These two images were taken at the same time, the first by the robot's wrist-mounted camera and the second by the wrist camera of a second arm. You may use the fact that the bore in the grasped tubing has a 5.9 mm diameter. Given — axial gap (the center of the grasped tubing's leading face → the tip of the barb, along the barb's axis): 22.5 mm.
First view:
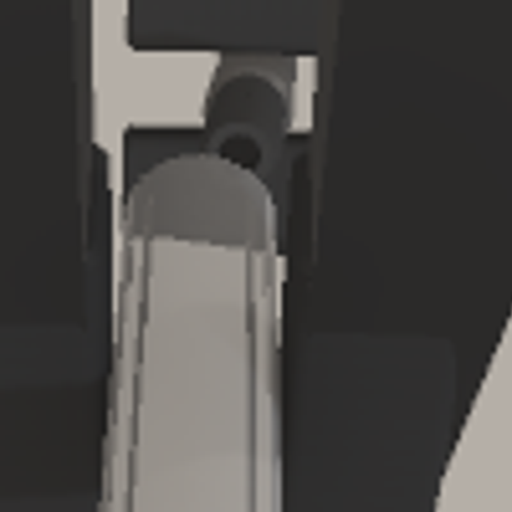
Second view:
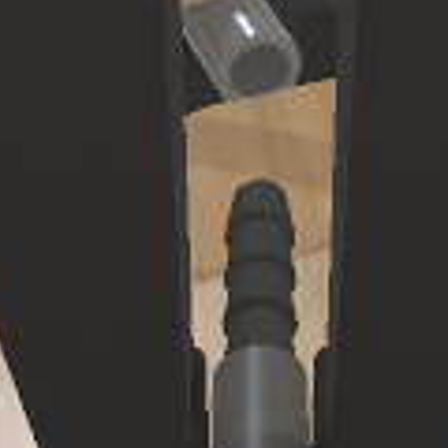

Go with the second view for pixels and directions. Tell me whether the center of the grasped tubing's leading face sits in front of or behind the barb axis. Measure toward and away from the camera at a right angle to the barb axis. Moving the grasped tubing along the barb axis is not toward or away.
behind
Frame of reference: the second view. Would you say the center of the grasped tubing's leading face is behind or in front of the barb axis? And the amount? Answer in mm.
behind, 1.5 mm
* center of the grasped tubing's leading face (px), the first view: (199, 217)
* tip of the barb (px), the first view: (239, 155)
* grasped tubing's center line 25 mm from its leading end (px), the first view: (191, 490)
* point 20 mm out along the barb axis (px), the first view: (228, 210)
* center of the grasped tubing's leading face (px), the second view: (259, 71)
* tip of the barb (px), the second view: (260, 201)
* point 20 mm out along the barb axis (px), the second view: (260, 72)
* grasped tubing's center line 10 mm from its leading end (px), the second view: (224, 18)
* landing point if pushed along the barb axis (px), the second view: (259, 215)
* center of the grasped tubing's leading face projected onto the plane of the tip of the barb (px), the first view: (216, 154)
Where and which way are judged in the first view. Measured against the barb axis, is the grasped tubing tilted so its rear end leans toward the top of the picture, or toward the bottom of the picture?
down
